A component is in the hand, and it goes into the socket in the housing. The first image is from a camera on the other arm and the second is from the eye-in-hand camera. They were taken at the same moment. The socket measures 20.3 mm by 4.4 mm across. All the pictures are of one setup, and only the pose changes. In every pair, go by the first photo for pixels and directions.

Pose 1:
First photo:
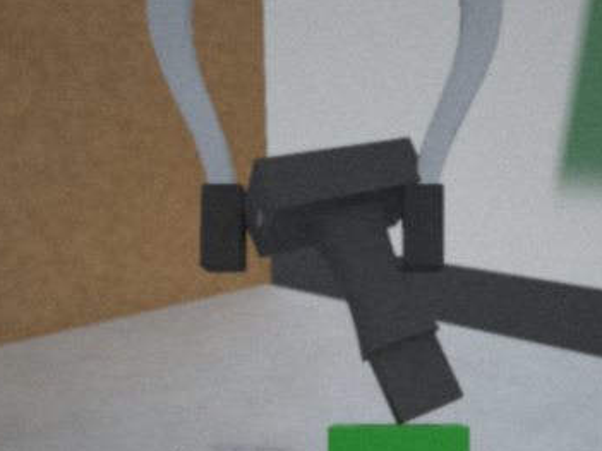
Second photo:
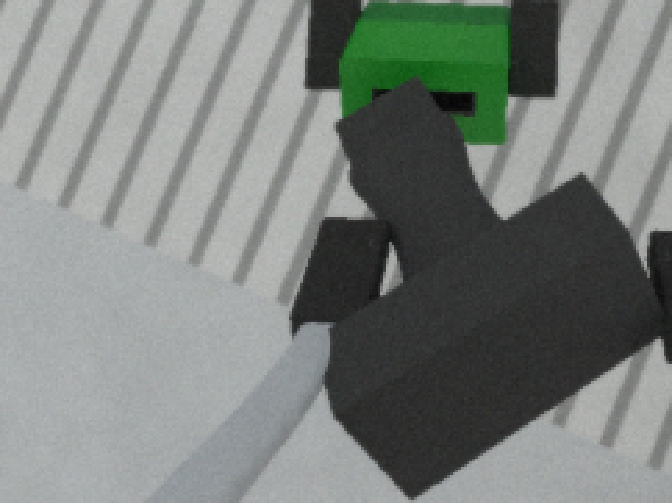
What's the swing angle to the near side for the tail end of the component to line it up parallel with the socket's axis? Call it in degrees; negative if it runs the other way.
4
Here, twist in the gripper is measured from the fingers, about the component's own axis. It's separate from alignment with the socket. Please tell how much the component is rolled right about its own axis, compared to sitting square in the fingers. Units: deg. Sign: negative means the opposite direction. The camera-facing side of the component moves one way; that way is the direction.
24
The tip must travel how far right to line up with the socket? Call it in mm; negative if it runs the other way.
-8.8
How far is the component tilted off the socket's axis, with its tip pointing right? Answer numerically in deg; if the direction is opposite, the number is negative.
24
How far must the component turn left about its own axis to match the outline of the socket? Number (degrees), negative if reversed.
25

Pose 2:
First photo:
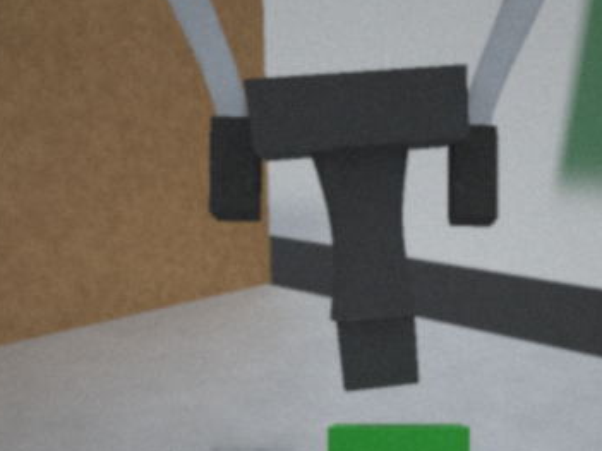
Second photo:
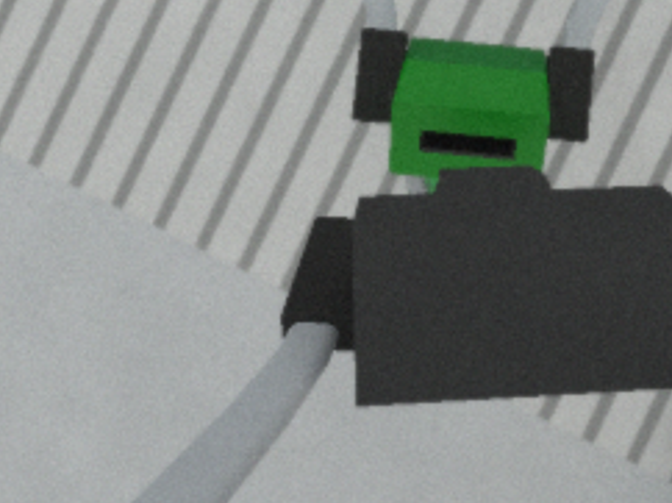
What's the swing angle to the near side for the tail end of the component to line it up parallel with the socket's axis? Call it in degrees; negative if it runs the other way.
-21
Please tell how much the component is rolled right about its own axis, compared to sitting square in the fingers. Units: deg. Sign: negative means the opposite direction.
3
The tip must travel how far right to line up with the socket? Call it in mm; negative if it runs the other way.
4.4
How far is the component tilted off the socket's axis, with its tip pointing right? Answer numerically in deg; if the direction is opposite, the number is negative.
5
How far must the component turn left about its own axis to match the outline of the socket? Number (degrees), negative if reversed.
5

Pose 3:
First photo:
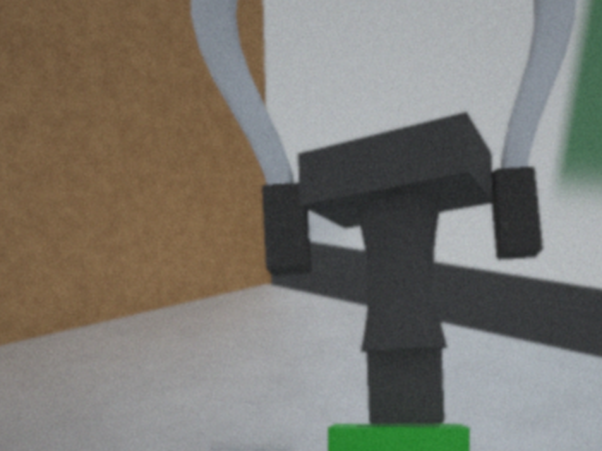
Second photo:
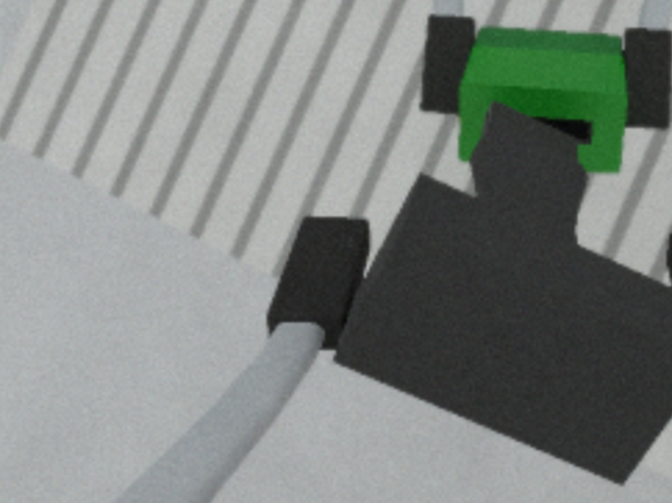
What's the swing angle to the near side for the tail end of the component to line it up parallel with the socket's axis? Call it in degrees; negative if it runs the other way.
-2
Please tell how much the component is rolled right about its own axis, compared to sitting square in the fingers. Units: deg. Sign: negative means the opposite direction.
-24
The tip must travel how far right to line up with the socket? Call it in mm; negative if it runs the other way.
-2.1
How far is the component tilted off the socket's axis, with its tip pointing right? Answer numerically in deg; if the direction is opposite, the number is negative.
2
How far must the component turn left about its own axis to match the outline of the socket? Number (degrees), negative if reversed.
-24

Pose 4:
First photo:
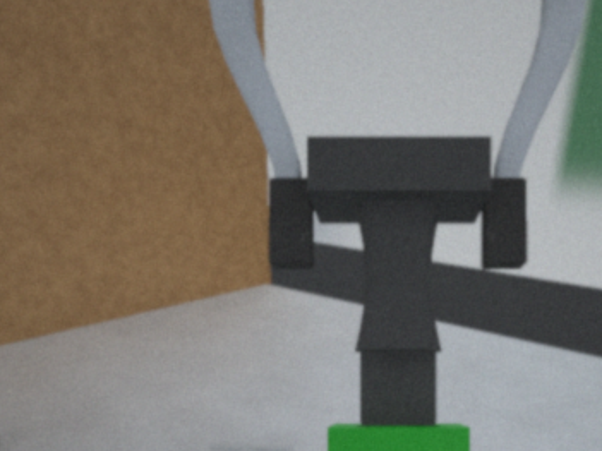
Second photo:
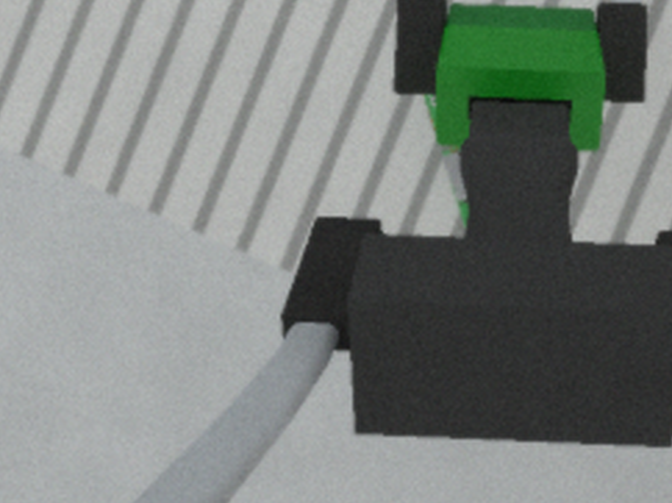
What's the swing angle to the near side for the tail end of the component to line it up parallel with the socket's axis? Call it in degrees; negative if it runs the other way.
0
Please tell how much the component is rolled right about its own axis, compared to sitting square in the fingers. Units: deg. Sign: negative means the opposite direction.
0
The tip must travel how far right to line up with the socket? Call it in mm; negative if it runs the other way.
0.0
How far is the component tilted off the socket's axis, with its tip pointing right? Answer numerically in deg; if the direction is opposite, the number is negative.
0
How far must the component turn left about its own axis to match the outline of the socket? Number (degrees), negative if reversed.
0

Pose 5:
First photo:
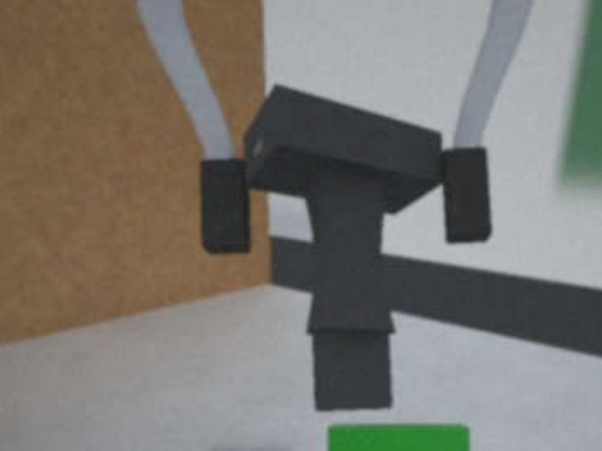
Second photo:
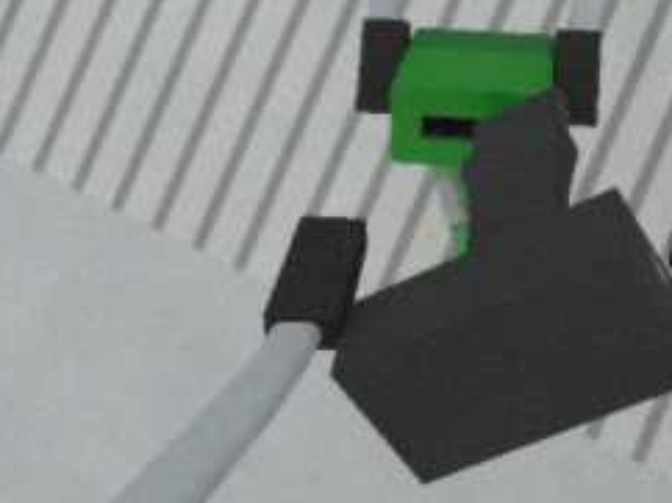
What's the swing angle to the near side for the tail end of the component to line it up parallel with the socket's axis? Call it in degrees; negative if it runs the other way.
2
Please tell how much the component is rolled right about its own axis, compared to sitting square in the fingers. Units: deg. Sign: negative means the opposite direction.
31
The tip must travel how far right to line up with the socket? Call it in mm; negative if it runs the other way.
11.0
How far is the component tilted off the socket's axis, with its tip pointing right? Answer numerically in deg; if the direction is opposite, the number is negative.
3
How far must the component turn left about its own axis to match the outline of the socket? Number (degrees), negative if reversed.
31
